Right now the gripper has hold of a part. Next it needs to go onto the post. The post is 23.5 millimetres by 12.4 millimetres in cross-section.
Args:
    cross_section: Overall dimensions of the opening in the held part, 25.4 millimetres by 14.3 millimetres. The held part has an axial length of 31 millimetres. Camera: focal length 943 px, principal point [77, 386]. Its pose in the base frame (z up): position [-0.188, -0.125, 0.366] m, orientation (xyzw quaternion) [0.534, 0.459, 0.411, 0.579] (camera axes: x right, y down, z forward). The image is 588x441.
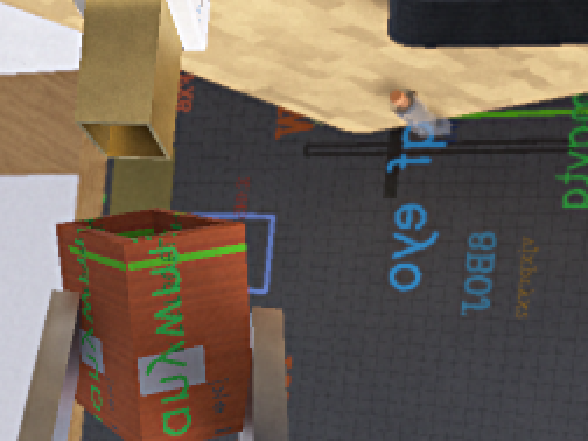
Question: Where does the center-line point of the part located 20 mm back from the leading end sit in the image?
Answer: [153, 350]
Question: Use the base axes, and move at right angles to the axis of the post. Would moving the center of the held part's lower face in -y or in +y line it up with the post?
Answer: -y
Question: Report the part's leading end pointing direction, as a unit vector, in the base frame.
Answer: [-0.32, -0.12, -0.94]
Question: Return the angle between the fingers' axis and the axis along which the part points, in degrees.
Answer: 64.1
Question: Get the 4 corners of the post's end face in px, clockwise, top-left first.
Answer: [74, 121], [150, 122], [171, 159], [105, 157]
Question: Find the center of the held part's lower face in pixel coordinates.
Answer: [142, 222]
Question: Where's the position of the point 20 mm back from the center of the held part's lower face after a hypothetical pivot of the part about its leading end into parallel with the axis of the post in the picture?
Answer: [130, 354]
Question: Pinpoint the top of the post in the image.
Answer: [125, 141]
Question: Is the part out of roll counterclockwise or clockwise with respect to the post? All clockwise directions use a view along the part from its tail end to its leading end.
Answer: clockwise
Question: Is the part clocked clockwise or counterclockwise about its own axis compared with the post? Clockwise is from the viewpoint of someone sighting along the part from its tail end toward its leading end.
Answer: clockwise
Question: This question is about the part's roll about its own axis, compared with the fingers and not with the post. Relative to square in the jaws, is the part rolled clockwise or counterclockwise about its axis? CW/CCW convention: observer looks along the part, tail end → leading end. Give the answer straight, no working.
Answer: clockwise
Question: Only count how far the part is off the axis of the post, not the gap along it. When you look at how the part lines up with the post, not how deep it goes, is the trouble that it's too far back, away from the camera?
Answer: No
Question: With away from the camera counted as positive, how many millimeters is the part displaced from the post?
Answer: -19.1 mm
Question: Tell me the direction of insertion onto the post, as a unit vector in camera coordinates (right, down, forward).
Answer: [0.09, -1.00, -0.01]
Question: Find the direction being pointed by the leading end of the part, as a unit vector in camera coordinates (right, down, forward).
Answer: [-0.11, -0.95, -0.29]
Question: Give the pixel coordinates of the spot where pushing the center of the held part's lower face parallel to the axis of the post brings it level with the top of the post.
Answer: [153, 111]
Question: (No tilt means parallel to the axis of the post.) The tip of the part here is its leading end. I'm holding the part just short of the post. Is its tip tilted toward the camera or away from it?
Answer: Toward the camera.
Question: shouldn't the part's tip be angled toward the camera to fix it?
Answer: no
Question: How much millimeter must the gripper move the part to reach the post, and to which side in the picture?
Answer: 3.9 mm to the left
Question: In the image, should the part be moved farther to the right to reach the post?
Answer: No
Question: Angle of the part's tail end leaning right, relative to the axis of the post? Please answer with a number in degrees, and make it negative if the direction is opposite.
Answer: +10.6
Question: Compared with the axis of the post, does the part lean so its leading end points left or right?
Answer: left
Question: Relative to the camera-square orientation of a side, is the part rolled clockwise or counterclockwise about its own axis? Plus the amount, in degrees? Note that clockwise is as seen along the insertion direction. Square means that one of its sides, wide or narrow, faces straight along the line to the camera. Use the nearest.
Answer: 22.7 degrees clockwise
